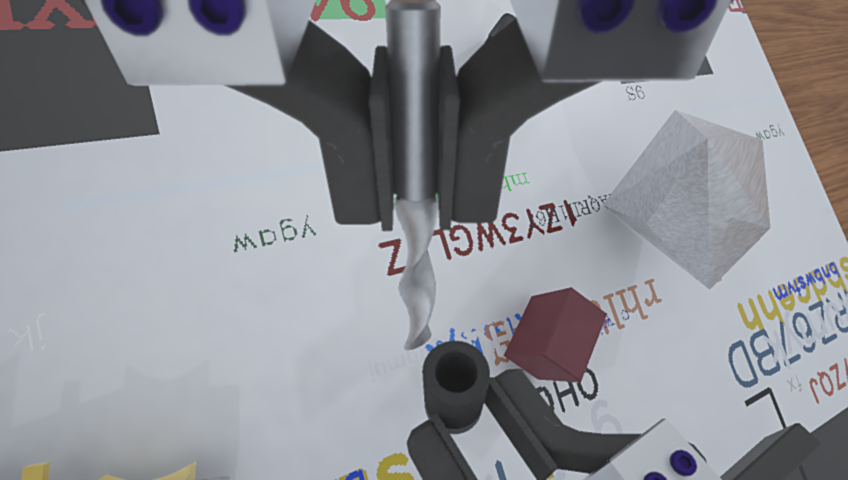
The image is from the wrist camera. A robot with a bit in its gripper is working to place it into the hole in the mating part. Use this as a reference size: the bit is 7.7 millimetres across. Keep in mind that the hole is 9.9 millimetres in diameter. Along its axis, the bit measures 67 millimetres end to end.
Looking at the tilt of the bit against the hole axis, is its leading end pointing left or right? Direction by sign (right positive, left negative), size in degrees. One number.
-1
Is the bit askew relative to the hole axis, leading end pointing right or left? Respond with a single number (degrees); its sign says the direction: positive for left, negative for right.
+1
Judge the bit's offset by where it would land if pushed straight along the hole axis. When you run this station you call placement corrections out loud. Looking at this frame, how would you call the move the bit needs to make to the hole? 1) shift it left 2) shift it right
2
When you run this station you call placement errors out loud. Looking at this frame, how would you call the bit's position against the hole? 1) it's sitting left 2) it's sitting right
1
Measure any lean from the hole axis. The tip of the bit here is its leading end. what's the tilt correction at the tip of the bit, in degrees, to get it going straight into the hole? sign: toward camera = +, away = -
-18°
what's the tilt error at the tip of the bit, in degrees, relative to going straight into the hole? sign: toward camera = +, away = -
+18°
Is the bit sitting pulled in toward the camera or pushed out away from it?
Pushed out away from the camera, 3.3 mm.
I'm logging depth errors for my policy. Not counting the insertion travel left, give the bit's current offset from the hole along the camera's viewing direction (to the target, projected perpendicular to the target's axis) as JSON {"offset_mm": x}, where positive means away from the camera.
{"offset_mm": 3.3}
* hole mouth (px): (456, 371)
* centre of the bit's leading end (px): (417, 340)
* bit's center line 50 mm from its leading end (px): (414, 121)
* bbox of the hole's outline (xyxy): [434, 351, 477, 392]
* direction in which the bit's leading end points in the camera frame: [0.00, 0.82, 0.57]
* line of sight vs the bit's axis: 43 degrees
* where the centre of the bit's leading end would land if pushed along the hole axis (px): (419, 357)
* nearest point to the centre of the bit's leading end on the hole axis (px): (457, 354)
